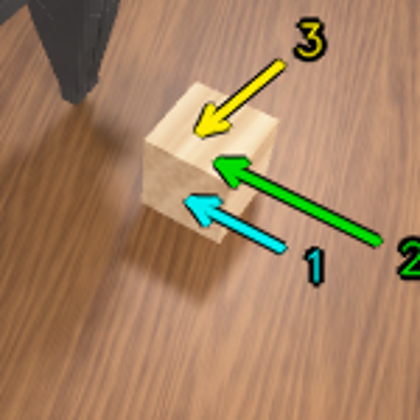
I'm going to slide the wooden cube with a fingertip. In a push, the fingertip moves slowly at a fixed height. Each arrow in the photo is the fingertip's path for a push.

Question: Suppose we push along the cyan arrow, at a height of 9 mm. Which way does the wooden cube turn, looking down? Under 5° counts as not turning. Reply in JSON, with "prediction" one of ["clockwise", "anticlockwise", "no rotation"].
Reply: {"prediction": "clockwise"}
